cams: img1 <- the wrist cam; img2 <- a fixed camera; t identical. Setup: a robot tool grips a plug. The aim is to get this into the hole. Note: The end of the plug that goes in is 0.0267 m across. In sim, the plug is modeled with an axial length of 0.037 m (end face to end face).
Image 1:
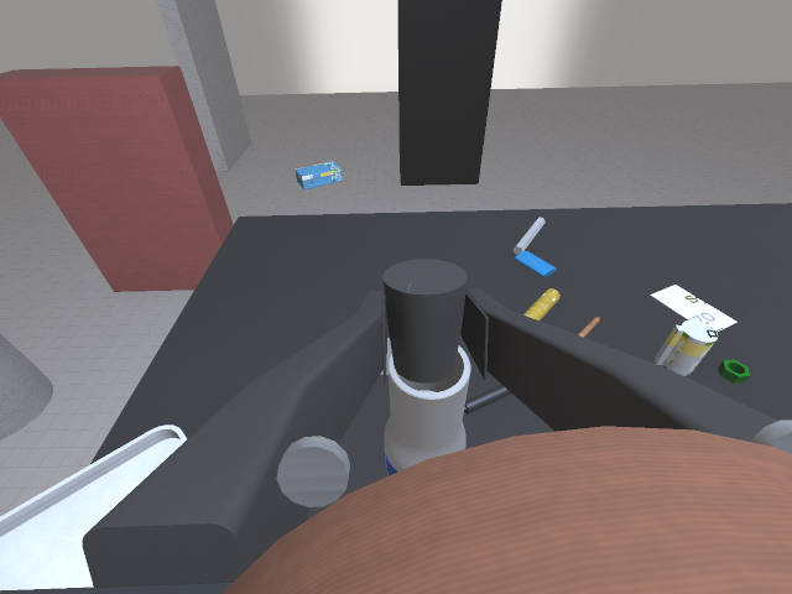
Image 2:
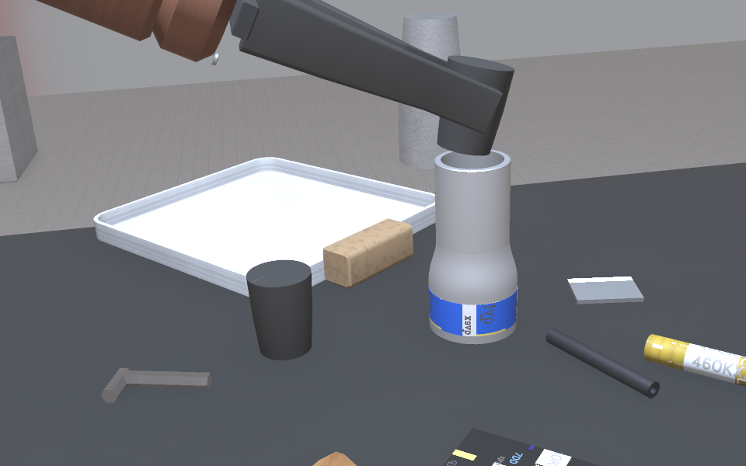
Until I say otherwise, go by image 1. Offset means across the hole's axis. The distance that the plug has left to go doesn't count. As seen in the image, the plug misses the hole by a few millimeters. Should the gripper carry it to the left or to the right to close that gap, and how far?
To the right, 2.0 mm
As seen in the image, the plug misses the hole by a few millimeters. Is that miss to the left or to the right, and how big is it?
To the left, 2.0 mm
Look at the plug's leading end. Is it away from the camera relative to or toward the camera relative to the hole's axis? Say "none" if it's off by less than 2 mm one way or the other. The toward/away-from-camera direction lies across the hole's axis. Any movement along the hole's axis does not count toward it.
Toward
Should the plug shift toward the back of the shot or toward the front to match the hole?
Toward the back
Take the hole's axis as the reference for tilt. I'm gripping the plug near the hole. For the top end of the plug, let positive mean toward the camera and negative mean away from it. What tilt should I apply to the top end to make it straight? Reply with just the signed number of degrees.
12
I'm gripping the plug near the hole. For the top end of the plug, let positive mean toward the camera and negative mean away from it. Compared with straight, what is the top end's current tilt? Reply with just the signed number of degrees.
-12
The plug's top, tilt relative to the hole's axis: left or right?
Left
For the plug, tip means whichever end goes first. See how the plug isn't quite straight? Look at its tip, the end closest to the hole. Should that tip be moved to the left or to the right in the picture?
Left
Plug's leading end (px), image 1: x=424, y=362
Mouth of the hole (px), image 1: x=429, y=363
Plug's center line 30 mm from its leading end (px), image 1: x=424, y=293
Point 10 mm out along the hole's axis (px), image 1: x=430, y=346
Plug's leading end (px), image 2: x=463, y=147
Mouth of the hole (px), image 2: x=472, y=158
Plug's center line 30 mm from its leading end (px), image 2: x=477, y=79
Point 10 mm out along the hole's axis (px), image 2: x=472, y=136
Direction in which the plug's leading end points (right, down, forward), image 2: [-0.17, 0.93, 0.33]
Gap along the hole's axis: 4.7 mm
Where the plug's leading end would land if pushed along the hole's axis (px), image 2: x=463, y=158
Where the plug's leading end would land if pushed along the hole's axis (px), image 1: x=423, y=370
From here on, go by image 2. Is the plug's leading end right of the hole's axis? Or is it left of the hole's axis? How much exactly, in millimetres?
Left, 3.8 mm
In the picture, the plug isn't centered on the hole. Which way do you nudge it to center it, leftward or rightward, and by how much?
Rightward, 3.8 mm
